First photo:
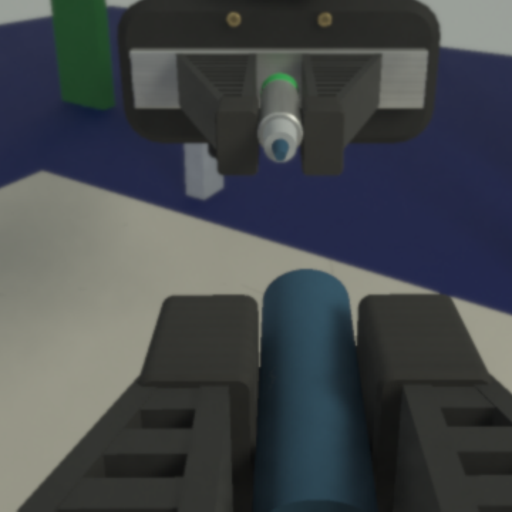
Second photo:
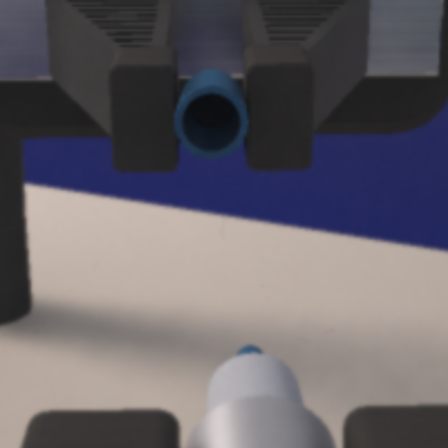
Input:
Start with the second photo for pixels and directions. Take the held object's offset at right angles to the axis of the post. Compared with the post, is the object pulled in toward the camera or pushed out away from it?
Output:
Pulled in

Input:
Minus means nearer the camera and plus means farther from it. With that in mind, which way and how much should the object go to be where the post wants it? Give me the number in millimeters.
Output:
+4.9 mm

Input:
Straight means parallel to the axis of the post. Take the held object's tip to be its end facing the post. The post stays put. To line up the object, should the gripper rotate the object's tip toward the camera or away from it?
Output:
Rotate the tip 7° away from the camera.

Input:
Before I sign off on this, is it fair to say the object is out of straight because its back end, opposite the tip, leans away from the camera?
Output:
Yes

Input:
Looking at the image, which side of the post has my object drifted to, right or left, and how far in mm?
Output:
Left, 2.9 mm

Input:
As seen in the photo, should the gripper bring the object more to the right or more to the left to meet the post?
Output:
It should bring it more to the right.
